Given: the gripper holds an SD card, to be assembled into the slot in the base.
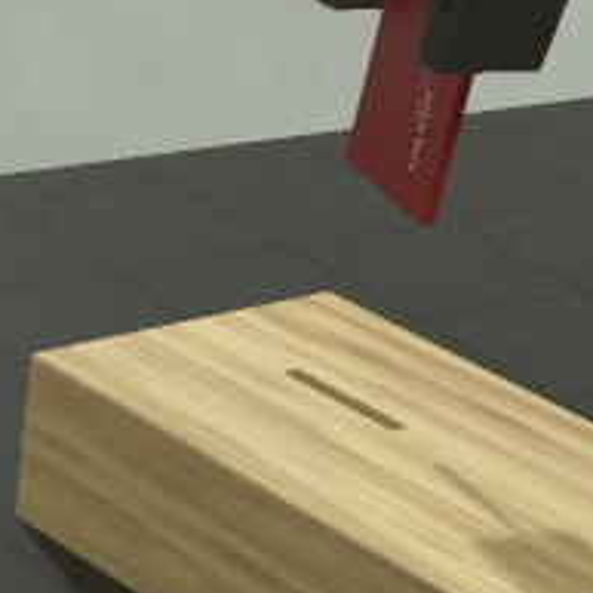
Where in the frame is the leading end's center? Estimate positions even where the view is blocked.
[388, 192]
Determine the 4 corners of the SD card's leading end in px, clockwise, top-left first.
[344, 159], [357, 159], [433, 226], [420, 226]
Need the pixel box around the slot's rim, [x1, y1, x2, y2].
[281, 368, 409, 431]
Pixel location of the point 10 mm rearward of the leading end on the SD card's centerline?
[405, 126]
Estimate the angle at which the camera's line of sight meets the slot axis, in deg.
68
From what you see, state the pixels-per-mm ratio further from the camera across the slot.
2.5
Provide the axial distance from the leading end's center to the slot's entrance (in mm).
30.9
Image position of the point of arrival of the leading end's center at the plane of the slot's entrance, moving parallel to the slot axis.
[356, 391]
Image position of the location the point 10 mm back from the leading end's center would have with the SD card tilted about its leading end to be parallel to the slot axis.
[399, 124]
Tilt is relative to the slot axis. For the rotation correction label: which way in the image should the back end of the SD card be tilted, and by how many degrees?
Left, 5°
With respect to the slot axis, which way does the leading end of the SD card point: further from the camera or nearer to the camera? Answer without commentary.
further
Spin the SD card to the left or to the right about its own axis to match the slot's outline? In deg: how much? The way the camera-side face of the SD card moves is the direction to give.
14° right
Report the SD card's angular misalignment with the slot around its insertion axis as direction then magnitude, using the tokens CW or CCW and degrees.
CW 14
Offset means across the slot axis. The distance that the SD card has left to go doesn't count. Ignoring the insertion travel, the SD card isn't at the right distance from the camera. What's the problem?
It's too far from the camera.
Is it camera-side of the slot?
No.
